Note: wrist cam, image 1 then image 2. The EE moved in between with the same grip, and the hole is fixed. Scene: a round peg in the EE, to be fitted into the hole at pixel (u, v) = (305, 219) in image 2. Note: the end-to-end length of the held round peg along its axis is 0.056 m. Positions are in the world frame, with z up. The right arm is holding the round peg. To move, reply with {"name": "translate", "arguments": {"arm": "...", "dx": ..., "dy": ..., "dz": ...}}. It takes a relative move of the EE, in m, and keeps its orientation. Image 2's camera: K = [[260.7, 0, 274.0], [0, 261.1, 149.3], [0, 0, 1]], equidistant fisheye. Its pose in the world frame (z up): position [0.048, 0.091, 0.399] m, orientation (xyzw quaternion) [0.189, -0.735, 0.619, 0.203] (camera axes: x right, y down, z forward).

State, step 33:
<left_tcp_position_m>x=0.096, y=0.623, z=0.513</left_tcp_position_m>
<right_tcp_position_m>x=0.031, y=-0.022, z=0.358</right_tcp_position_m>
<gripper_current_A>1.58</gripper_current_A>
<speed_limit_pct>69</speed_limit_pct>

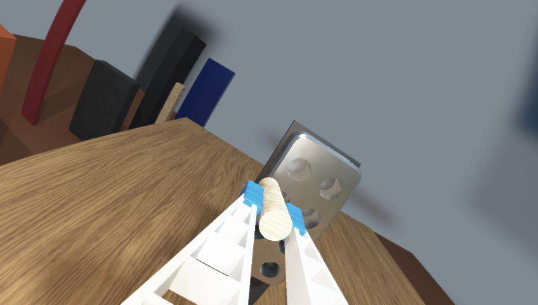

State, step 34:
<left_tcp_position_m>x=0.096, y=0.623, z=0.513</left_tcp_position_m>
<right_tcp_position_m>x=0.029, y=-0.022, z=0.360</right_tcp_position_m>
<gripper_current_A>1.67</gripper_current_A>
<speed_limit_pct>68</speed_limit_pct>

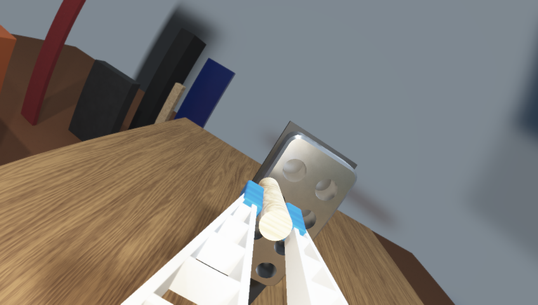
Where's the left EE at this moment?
x=0.096, y=0.623, z=0.513

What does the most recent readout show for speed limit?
68%

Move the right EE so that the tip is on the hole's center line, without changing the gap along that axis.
{"name": "translate", "arguments": {"arm": "right", "dx": -0.033, "dy": -0.001, "dz": -0.009}}

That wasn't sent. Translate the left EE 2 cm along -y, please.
{"name": "translate", "arguments": {"arm": "left", "dx": 0.000, "dy": -0.020, "dz": 0.000}}
